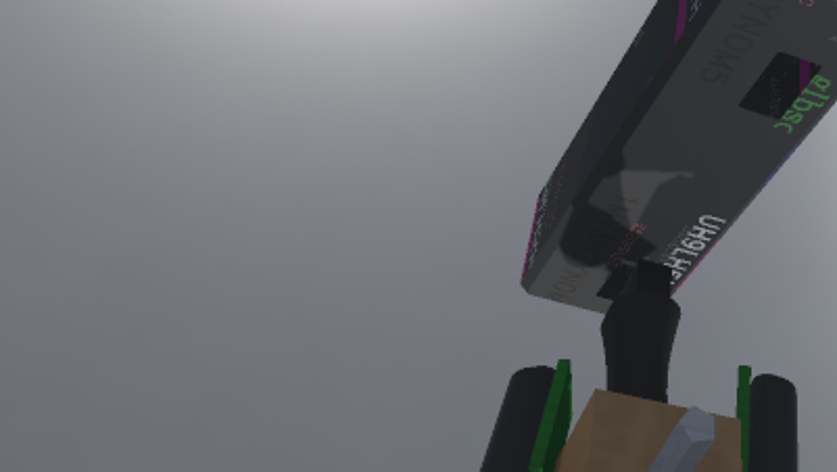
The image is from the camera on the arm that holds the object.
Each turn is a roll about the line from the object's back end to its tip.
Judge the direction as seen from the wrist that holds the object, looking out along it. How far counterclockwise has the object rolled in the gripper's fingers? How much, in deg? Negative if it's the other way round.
-21

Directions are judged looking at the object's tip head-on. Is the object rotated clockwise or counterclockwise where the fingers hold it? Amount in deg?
Counterclockwise, 21 degrees
